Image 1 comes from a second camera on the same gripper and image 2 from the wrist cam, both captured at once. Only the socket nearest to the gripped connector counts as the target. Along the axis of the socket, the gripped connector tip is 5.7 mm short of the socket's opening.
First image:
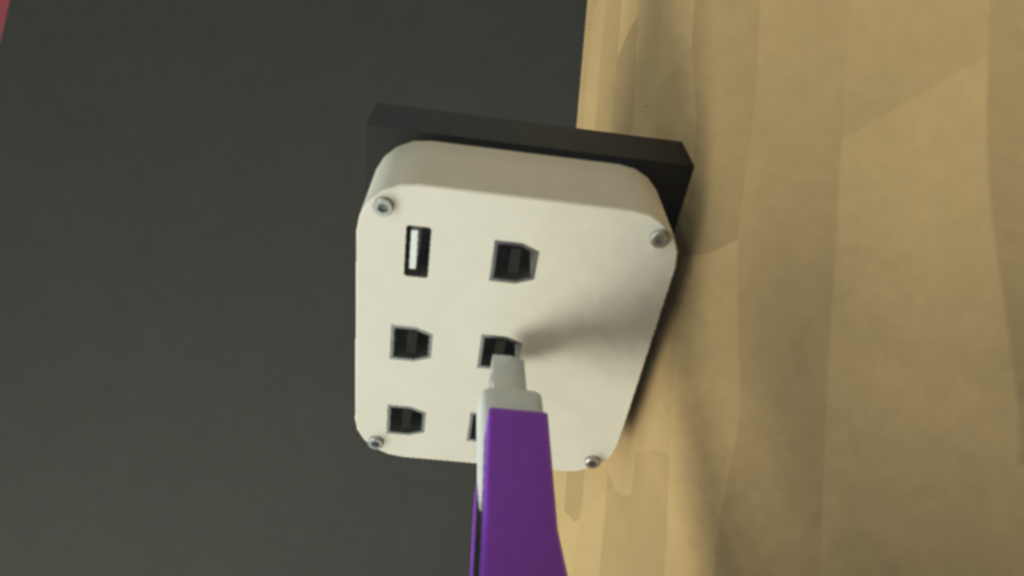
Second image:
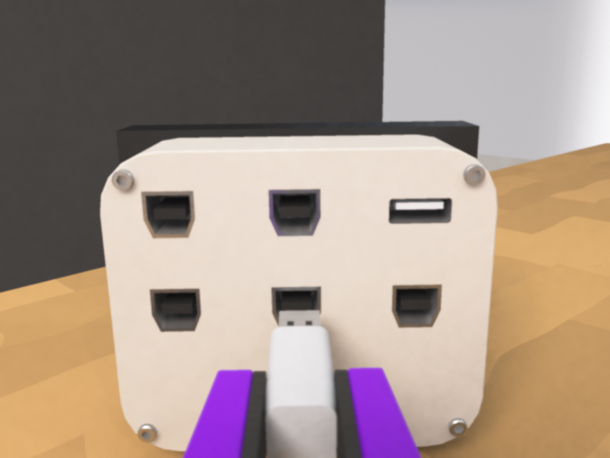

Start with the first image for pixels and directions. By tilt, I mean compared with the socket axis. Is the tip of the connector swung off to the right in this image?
No.

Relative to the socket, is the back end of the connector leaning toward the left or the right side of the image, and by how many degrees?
Toward the right side, 2.6 degrees

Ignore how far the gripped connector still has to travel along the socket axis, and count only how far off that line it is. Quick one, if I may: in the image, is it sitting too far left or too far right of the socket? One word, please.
right

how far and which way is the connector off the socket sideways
1.6 mm right

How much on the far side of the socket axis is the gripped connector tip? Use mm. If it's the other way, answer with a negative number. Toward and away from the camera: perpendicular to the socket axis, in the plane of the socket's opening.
-0.4
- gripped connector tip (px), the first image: [506, 368]
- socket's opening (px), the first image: [499, 353]
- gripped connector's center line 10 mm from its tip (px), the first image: [508, 399]
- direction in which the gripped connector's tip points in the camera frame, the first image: [-0.05, -0.58, 0.82]
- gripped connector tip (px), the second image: [299, 326]
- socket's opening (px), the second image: [296, 308]
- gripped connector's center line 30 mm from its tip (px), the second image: [301, 417]
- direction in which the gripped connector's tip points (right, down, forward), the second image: [-0.02, -0.31, 0.95]
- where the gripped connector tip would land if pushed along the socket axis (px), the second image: [299, 315]
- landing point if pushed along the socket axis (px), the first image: [506, 351]
